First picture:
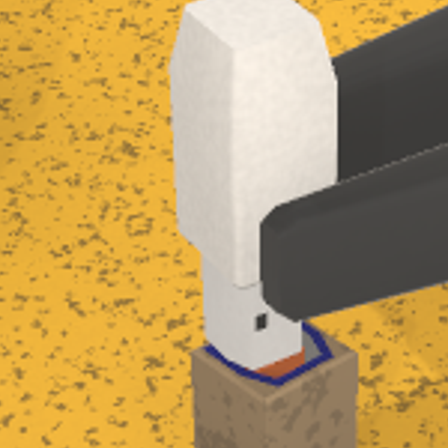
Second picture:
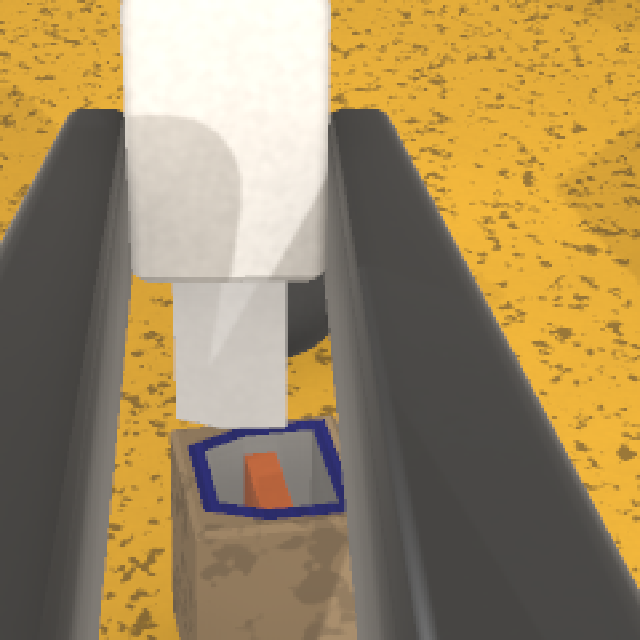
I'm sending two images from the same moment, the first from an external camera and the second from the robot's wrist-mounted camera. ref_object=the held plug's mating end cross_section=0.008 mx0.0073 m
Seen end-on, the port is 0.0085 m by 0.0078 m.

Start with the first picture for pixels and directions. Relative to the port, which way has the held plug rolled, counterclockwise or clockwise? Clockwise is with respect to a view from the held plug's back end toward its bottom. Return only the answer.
Clockwise
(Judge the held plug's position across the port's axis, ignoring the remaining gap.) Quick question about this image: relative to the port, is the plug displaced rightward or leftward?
It's displaced leftward.
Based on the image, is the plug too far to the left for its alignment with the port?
Yes
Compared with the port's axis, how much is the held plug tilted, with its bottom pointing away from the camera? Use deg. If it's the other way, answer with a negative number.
1
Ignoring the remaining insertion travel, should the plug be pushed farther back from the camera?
Yes.
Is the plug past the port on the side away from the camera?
No
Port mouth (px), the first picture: (273, 349)
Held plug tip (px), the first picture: (258, 343)
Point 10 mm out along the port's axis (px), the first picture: (272, 267)
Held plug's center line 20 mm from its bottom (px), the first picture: (254, 171)
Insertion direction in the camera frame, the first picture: [0.05, 0.73, 0.68]
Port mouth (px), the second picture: (268, 470)
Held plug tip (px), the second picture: (231, 397)
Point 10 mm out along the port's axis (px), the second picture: (270, 344)
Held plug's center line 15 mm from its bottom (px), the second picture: (228, 201)
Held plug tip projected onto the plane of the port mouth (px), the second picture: (231, 442)
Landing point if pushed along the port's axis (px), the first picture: (258, 373)
